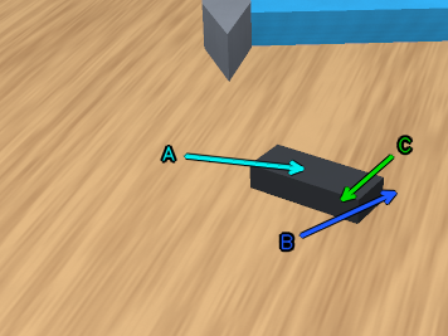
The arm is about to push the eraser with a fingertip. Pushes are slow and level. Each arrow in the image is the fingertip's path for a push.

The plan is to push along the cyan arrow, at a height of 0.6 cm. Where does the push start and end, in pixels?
From [186, 156] to [301, 168]

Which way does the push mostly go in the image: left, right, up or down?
right

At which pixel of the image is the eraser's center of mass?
[316, 182]

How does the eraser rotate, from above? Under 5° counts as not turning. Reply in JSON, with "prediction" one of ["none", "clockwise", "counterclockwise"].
{"prediction": "clockwise"}
